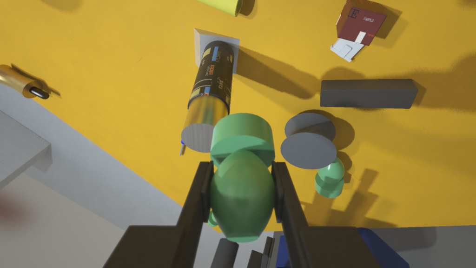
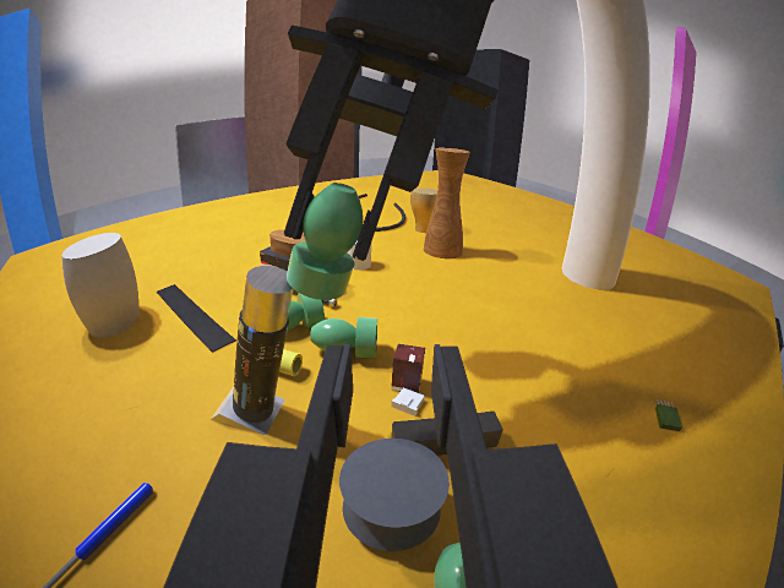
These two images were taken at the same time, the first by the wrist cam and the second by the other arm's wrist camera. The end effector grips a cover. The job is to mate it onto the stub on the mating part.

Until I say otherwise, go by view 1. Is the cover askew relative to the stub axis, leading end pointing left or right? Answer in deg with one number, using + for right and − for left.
0
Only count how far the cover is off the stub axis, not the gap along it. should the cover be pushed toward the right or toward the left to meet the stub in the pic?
toward the left
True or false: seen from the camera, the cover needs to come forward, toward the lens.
False
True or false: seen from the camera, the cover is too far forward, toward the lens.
True
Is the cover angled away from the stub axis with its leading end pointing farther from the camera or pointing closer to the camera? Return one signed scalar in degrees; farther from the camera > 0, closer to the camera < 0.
0
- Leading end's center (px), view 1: (242, 134)
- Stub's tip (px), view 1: (203, 139)
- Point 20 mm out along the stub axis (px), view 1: (197, 171)
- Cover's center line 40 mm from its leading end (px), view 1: (242, 214)
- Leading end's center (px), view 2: (316, 281)
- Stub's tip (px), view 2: (270, 278)
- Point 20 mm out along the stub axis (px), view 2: (277, 241)
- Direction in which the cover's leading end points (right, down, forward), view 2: [-0.32, 0.81, 0.49]
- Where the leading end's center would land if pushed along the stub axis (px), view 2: (315, 285)
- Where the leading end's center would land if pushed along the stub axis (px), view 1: (242, 131)
